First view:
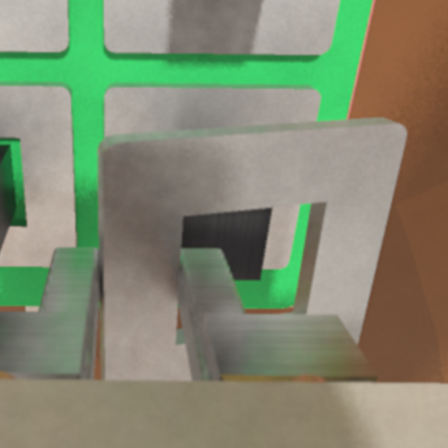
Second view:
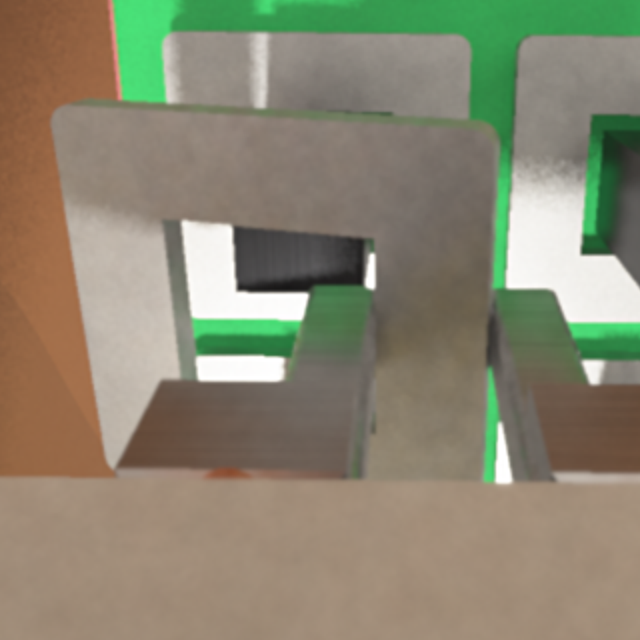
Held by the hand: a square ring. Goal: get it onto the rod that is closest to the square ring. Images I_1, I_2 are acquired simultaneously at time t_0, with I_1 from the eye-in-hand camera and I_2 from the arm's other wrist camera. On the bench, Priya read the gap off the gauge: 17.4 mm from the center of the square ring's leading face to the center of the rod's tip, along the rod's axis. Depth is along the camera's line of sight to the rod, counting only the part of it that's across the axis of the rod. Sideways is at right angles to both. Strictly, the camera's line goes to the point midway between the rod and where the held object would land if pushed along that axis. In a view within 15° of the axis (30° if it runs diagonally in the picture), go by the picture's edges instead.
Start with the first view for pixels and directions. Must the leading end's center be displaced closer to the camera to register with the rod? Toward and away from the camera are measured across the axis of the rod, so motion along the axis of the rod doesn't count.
No
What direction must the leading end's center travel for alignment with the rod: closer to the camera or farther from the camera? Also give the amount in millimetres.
Farther, 6.1 mm
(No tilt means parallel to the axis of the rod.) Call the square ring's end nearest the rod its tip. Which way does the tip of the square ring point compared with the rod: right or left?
Left
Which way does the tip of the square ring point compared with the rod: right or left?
Left
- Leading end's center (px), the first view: [238, 263]
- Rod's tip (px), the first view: [222, 244]
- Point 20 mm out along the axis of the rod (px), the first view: [238, 296]
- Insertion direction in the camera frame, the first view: [0.00, -0.47, 0.88]
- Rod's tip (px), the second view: [298, 232]
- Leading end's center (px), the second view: [284, 312]
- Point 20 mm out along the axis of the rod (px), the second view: [278, 276]
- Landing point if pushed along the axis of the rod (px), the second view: [300, 269]
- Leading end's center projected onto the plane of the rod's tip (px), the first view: [224, 221]
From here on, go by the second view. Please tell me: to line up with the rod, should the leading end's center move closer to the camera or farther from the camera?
Closer
